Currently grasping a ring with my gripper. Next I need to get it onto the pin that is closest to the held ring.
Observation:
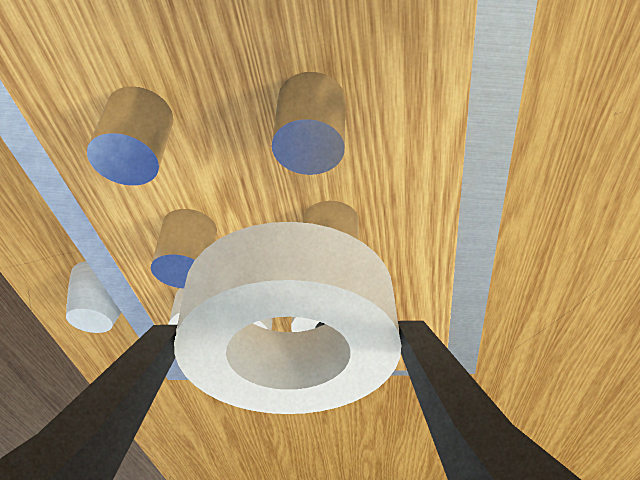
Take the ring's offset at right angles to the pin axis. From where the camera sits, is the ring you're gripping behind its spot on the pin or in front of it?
In front
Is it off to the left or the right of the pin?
left
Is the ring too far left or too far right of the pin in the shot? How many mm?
Left, 1.9 mm
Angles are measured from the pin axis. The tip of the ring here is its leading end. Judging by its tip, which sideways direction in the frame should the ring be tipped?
Right
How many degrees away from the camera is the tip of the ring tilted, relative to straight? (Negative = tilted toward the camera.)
7°
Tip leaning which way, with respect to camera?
Away from the camera.
